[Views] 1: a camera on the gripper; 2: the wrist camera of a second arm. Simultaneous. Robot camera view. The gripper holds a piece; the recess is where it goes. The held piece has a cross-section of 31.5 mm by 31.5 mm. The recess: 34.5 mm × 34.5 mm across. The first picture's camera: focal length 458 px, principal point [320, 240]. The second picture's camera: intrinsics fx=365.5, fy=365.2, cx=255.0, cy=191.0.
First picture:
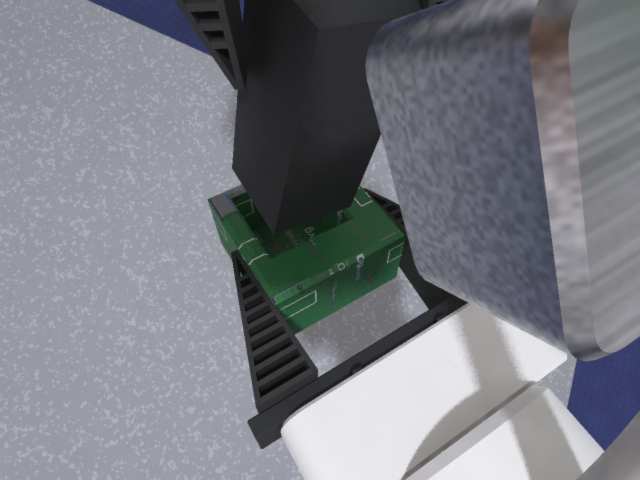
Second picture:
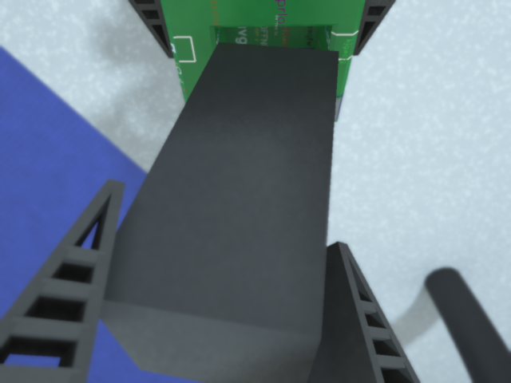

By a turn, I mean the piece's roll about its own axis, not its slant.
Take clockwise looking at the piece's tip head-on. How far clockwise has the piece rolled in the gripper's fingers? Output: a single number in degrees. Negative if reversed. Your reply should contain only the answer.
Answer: 31
